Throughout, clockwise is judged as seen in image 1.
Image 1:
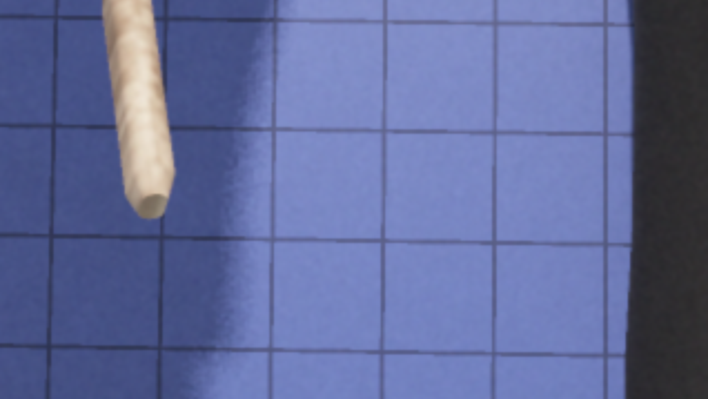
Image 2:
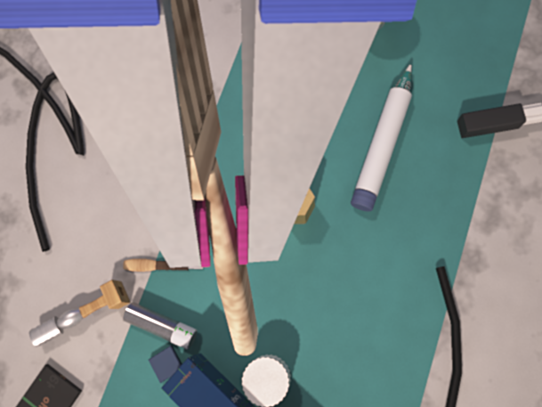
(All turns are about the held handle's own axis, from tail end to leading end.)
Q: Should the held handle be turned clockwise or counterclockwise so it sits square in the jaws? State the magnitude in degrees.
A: 12 deg clockwise
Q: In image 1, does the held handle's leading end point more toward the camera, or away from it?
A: toward
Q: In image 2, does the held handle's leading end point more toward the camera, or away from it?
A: away
